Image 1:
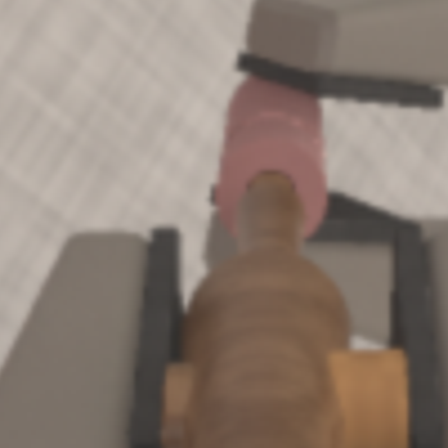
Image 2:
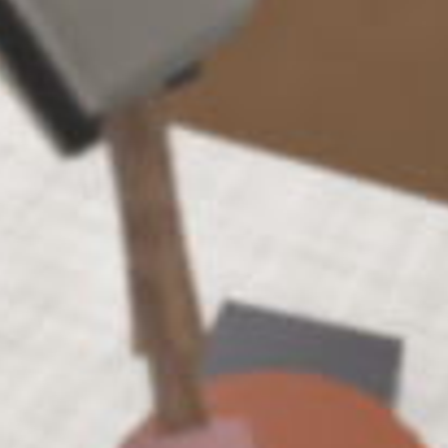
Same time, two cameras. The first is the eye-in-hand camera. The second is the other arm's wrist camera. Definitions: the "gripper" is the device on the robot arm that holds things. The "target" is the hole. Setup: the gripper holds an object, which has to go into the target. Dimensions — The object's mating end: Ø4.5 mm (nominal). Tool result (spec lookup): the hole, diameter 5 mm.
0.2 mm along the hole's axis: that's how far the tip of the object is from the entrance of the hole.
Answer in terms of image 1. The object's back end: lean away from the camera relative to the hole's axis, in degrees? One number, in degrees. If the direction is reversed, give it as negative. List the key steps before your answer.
Leading end at [270, 193]
30 mm back along its center line: [267, 324]
If it were straight, that would be at [265, 324]
The difference has a component of 0.0 px further from the camera
At about 12.6 px/mm, that's 0.0 / 12.6 = 0.0 mm
Its back end leans asin(0.0 / 30) = 0° that way
So: 0
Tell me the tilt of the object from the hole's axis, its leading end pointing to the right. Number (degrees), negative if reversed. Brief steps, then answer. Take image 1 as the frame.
Leading end at [270, 193]
30 mm back along its center line: [267, 324]
If it were straight, that would be at [265, 324]
The difference has a component of 1.9 px to the right
At about 12.66 px/mm, that's 1.9 / 12.66 = 0.2 mm
Its back end leans asin(0.2 / 30) = 0° that way
So: 0
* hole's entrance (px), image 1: [271, 194]
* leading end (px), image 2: [183, 428]
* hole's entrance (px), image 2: [181, 431]
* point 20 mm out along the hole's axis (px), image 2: [144, 193]
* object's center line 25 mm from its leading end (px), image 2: [137, 134]
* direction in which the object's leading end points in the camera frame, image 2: [0.16, 0.96, -0.21]
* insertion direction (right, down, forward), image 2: [0.17, 0.96, -0.22]
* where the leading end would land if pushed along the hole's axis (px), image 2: [183, 430]
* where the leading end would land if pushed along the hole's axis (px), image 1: [271, 193]
